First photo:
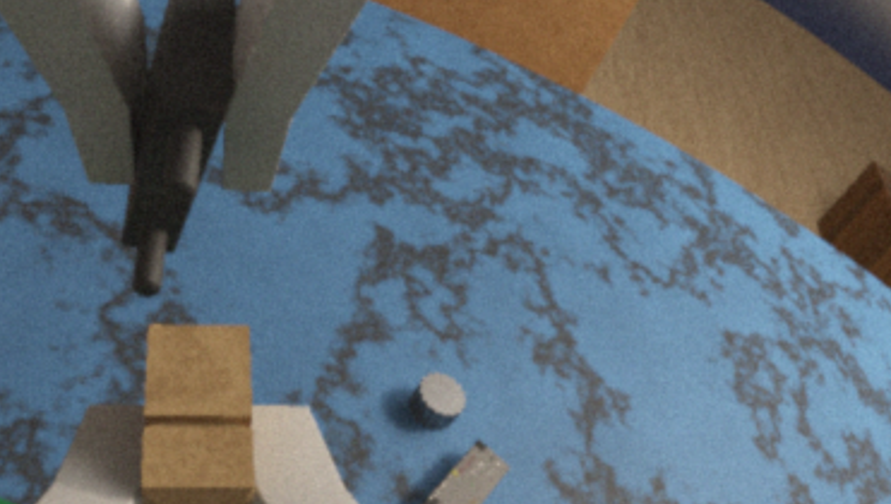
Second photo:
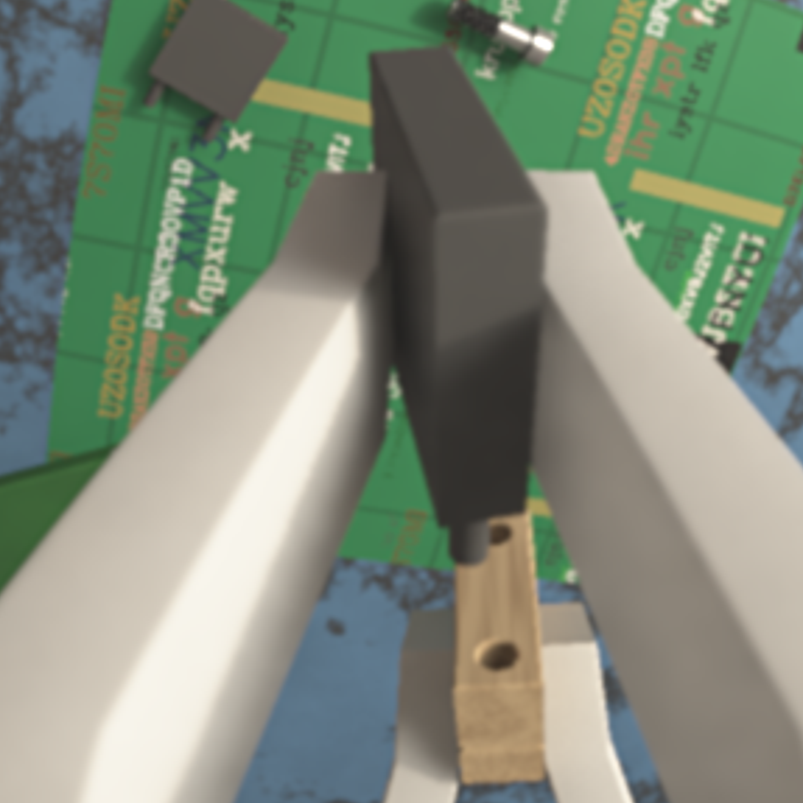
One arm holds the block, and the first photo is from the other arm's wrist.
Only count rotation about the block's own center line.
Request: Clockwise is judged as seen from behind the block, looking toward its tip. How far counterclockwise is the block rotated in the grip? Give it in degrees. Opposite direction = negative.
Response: +13
